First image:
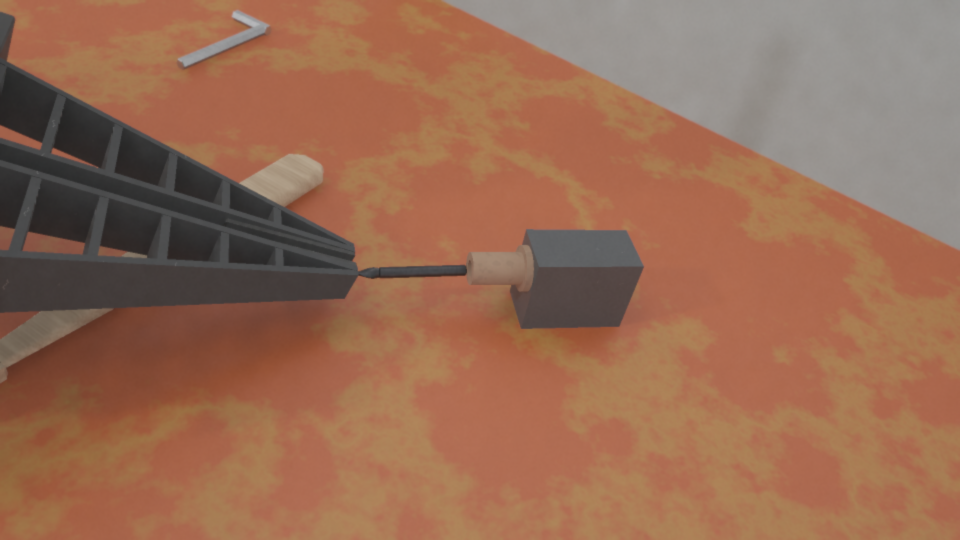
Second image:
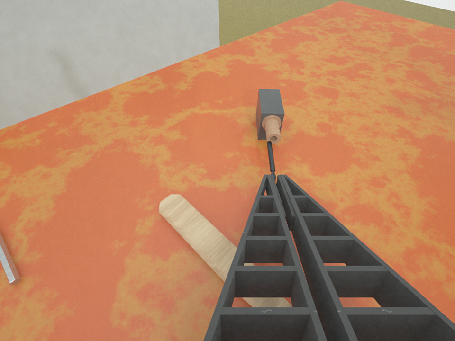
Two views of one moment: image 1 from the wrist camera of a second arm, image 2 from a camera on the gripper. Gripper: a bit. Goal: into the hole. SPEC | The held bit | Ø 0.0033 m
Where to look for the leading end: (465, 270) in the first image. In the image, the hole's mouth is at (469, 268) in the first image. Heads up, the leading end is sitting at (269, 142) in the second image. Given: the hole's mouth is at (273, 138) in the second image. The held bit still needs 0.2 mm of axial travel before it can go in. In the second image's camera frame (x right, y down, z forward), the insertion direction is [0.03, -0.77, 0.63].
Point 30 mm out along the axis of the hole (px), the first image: (362, 268)
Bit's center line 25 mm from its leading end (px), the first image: (378, 272)
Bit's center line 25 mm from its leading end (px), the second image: (272, 171)
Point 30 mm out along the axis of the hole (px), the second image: (278, 173)
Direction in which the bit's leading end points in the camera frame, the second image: [0.02, -0.79, 0.61]
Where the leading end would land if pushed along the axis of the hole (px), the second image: (269, 142)
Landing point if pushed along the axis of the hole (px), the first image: (466, 270)

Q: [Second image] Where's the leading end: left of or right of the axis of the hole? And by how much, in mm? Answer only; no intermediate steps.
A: Left, 3.3 mm

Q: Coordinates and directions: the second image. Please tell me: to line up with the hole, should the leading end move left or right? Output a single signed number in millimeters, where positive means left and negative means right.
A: -3.3

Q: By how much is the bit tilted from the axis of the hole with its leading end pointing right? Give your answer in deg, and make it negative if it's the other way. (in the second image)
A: 0

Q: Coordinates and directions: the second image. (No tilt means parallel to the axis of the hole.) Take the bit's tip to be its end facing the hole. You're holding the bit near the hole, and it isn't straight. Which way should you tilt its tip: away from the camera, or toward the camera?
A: away

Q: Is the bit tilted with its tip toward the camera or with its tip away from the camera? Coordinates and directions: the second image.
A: It's tilted 2° with its tip toward the camera.

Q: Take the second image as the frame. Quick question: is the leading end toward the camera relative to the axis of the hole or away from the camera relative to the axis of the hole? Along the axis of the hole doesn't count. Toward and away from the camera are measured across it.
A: Away

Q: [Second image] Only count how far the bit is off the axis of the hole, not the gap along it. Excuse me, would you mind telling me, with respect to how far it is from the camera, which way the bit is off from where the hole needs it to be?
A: Too far from the camera

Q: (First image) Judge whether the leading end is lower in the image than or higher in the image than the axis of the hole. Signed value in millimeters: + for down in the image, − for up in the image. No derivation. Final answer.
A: 0.5
